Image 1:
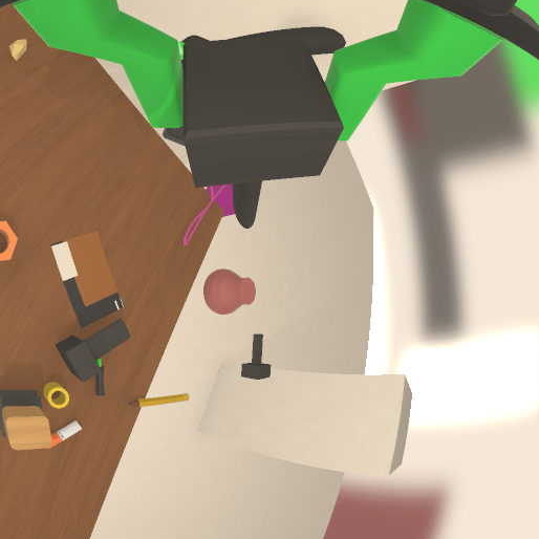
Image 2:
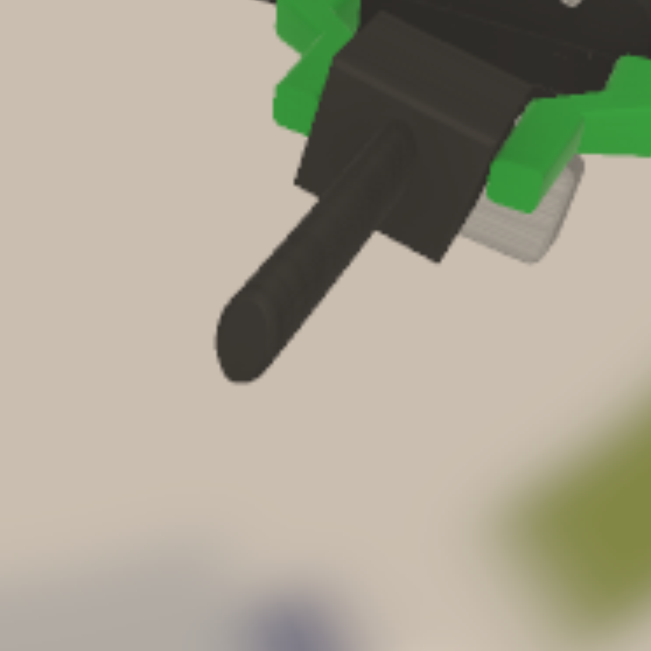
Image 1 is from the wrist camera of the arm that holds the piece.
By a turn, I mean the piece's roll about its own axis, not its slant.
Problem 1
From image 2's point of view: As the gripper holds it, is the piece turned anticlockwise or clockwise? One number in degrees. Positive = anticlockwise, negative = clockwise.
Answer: -12
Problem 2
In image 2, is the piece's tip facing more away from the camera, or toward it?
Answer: Toward
